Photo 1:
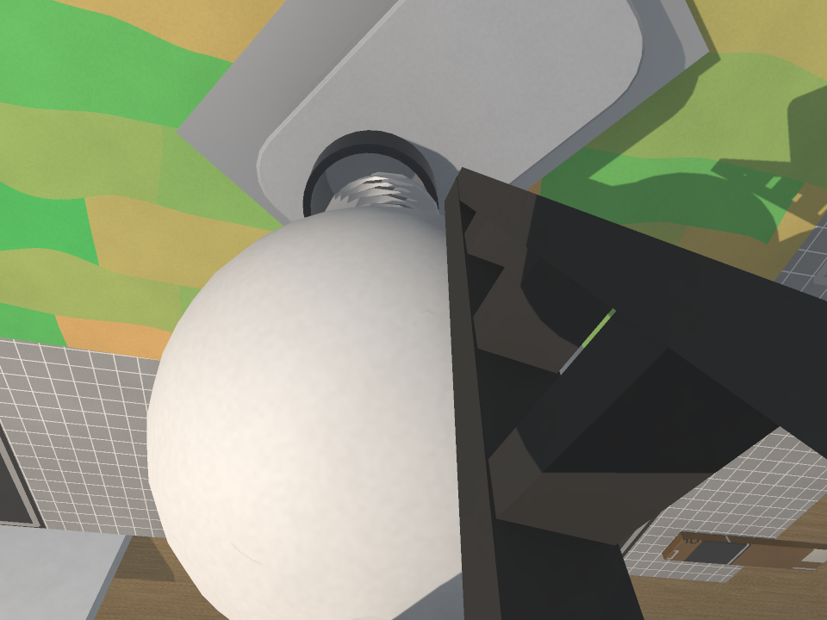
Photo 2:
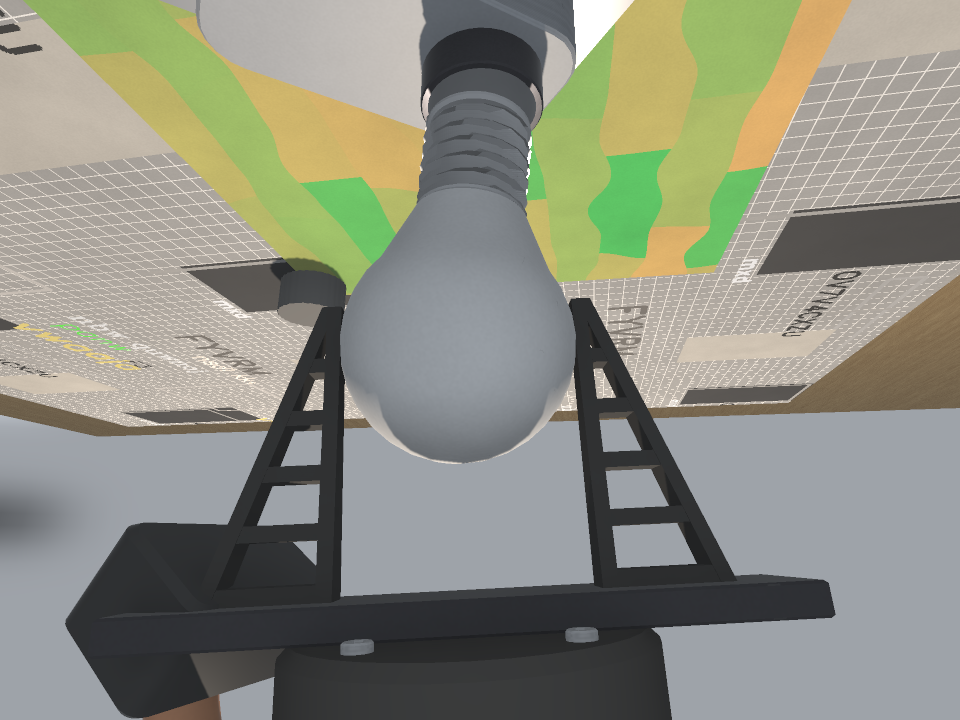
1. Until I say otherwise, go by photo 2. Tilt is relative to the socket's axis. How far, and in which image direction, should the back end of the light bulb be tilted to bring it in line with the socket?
4° to the right

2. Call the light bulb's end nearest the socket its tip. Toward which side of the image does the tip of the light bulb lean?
Right

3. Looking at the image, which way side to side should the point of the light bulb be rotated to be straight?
Left

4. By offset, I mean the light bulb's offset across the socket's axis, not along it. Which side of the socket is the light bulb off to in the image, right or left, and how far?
Left, 1 mm

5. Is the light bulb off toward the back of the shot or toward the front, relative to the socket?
Toward the front

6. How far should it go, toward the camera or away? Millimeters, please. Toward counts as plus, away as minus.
-3 mm

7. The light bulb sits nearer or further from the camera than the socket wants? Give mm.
Nearer, 3 mm.
